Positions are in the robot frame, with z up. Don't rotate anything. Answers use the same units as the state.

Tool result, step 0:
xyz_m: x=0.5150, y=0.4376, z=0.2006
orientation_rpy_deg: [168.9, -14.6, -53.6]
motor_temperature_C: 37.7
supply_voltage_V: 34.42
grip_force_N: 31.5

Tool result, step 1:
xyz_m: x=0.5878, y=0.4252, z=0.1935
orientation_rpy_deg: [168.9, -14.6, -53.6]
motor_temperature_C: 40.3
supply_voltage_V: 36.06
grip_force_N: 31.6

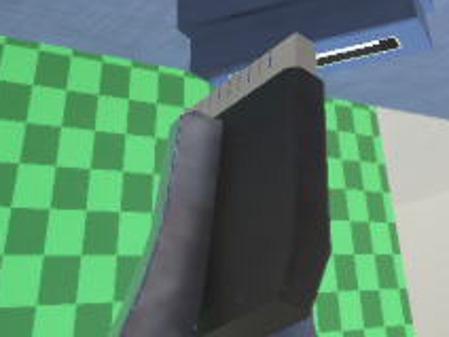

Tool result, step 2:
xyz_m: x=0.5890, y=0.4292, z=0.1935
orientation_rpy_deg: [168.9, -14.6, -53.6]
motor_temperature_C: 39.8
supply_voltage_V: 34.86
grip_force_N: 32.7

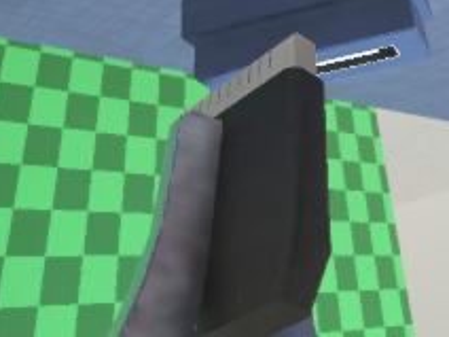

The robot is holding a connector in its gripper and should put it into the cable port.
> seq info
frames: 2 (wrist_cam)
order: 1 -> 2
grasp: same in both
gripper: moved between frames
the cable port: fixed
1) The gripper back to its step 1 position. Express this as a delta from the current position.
x=-0.0012, y=-0.0040, z=0.0000
